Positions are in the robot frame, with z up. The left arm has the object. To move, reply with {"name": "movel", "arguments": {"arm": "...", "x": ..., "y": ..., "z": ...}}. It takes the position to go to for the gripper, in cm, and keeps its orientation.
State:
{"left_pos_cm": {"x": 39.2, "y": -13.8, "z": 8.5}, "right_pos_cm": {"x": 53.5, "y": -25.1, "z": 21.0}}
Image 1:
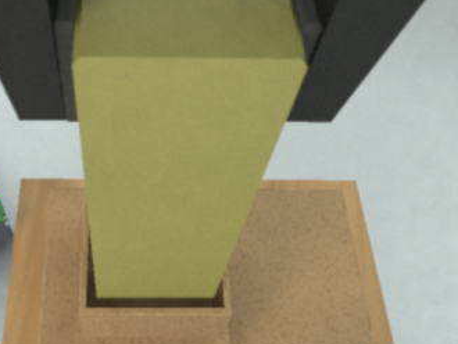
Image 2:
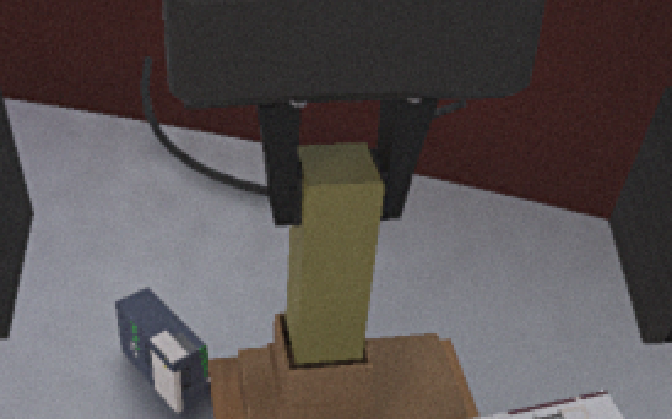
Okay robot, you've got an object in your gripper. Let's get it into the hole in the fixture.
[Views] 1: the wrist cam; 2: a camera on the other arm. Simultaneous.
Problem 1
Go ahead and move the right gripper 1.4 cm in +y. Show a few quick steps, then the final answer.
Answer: Now at {"x": 53.5, "y": -25.1, "z": 21.0}
Move by {"x": 0.0, "y": 1.4, "z": 0.0}
x: 53.5 + 0.0 = 53.5
y: -25.1 + 1.4 = -23.7
z: 21.0 + 0.0 = 21.0
Answer: {"name": "movel", "arguments": {"arm": "right", "x": 53.5, "y": -23.7, "z": 21.0}}
